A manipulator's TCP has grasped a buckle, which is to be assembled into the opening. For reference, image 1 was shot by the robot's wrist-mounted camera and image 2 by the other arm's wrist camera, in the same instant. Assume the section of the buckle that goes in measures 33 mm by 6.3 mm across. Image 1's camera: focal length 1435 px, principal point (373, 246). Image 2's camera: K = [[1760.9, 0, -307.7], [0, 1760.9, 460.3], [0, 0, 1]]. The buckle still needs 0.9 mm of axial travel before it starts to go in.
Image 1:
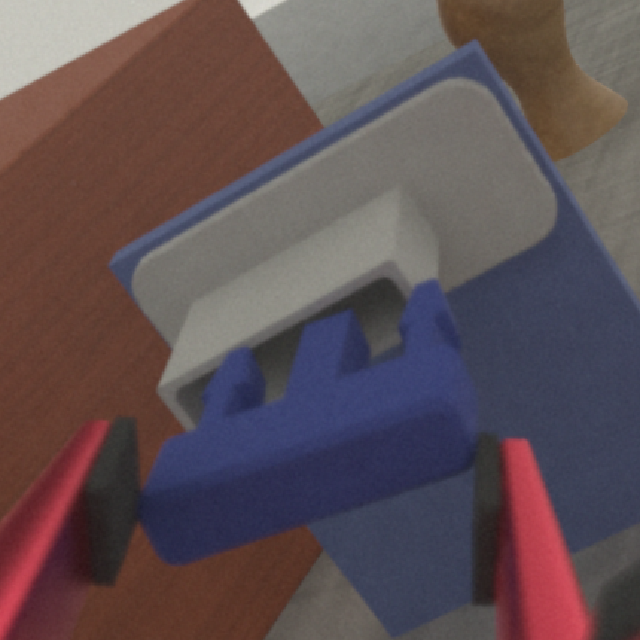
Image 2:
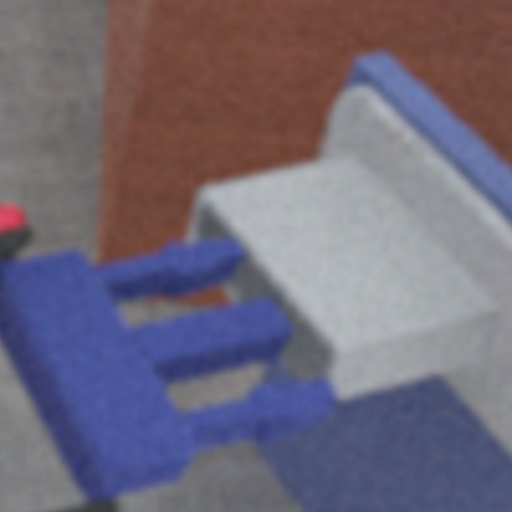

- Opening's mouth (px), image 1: (293, 356)
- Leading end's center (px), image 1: (338, 336)
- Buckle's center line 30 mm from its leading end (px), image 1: (310, 452)
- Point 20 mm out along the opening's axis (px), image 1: (273, 437)
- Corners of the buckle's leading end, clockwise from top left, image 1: (225, 353), (436, 276), (455, 319), (245, 393)
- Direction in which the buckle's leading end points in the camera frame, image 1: [0.08, -0.36, 0.93]
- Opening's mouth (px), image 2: (257, 293)
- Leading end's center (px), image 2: (277, 327)
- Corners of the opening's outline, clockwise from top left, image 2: (202, 200), (329, 351), (316, 392), (192, 241)
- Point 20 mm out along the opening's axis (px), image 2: (131, 324)
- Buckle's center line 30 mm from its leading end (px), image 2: (86, 370)
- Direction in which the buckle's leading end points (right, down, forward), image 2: [0.95, -0.21, 0.24]
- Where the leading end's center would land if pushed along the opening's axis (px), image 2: (283, 326)
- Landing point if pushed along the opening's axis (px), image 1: (339, 333)
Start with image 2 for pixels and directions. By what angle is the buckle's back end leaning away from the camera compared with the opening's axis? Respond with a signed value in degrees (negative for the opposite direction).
-2
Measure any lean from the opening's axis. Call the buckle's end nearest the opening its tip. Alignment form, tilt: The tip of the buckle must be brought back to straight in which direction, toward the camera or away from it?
The tip must be brought back 2° toward the camera.
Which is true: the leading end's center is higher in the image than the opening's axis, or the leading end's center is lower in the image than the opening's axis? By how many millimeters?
Lower, 5.4 mm
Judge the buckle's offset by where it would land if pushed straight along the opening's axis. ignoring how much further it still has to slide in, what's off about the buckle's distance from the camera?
it's too close
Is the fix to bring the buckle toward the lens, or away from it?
Away from the lens, 4.7 mm.
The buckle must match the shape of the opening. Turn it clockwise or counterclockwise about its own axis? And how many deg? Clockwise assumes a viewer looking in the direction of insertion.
Counterclockwise, 9°
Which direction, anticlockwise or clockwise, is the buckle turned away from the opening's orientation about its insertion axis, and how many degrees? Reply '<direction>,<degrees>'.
clockwise,9
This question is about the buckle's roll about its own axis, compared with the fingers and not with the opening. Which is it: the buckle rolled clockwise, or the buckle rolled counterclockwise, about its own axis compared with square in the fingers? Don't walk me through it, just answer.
Counterclockwise
